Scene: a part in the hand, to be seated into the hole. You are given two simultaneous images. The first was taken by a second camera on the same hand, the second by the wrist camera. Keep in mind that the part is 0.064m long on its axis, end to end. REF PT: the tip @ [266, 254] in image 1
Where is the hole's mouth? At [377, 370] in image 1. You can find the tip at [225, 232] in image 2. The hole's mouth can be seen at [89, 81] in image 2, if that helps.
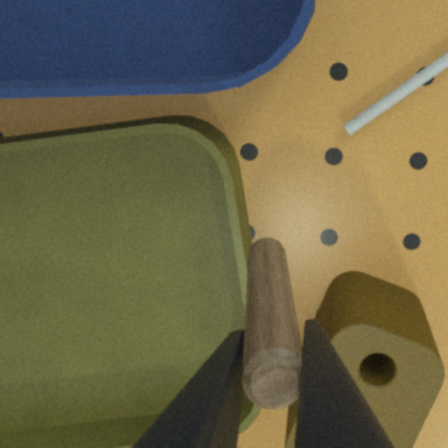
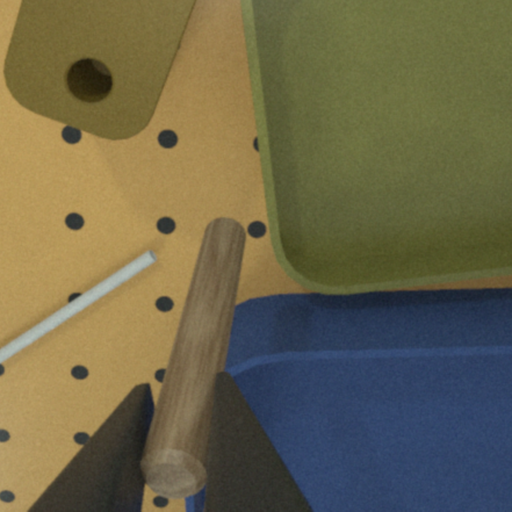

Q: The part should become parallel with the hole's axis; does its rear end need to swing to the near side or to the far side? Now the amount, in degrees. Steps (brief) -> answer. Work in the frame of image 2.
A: Tip at [225, 232]
50 mm back along its center line: [188, 403]
If it were straight, that would be at [225, 381]
The difference has a component of 32.2 px to the far side
At about 5.5 px/mm, that's 32.2 / 5.5 = 5.9 mm
Its rear end leans asin(5.9 / 50) = 7° that way, so its tip points to the near side
=> 7° to the near side

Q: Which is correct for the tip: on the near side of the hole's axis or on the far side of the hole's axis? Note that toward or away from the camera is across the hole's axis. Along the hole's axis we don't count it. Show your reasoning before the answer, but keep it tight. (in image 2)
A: Image 2: tip at [225, 232], hole at [89, 81]
Image 1: tip at [266, 254], hole at [377, 370]
Let g be the gap along the axis, d the offset away from image 2's camera, and s the offset to the right in image 2
s ≈ 36.8 mm
In image 2 it looks 6.0 mm out along the axis: 0.3 g + 0.86 d - 0.42 s = 6.0
In image 1 it looks -29.9 mm out along the axis: 0.53 g - 0.76 d - 0.37 s = -29.9
Solving: g = 3.4 mm, d = 23.8 mm
=> far side

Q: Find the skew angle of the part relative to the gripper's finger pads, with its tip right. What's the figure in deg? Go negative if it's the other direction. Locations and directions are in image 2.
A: 8

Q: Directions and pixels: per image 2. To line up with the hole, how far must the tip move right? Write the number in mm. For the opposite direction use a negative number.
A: -36.8

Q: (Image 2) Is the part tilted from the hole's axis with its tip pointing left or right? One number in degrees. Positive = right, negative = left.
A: 5

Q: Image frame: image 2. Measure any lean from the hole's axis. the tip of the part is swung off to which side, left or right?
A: right
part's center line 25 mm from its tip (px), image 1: [268, 289]
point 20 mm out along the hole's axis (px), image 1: [385, 419]
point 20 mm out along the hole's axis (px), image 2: [67, 106]
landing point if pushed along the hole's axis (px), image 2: [225, 225]
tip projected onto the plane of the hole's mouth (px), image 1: [267, 249]

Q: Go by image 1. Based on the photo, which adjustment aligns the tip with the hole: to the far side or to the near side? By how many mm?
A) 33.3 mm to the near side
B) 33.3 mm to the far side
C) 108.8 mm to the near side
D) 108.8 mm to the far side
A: B

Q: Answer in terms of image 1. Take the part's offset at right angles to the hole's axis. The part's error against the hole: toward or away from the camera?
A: Toward
